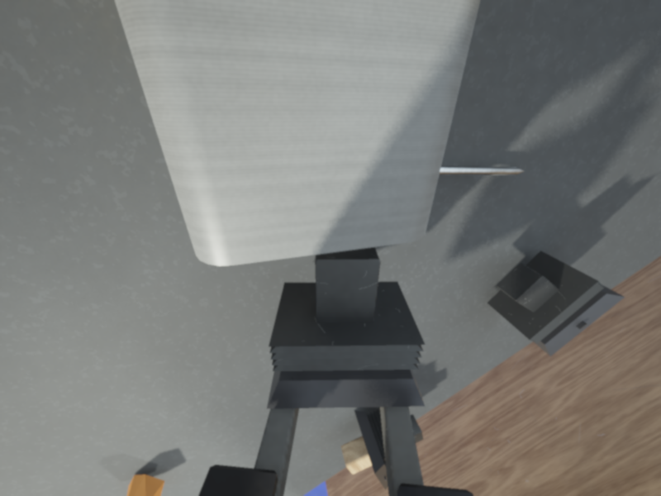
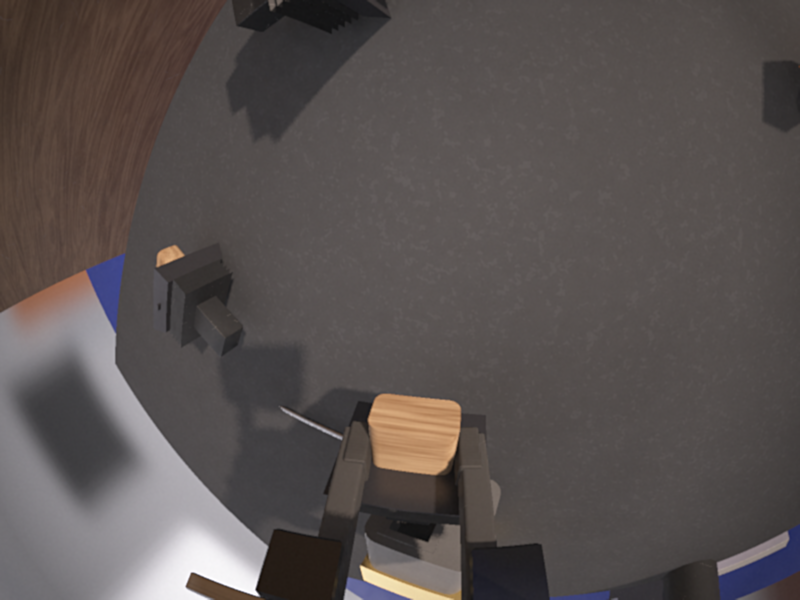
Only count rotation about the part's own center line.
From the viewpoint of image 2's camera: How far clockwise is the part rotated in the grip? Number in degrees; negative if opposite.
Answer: +5

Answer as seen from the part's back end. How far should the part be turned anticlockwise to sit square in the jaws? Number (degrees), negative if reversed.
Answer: +5

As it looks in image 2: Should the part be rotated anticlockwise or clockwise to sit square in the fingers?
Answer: Anticlockwise

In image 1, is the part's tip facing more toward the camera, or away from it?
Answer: Toward
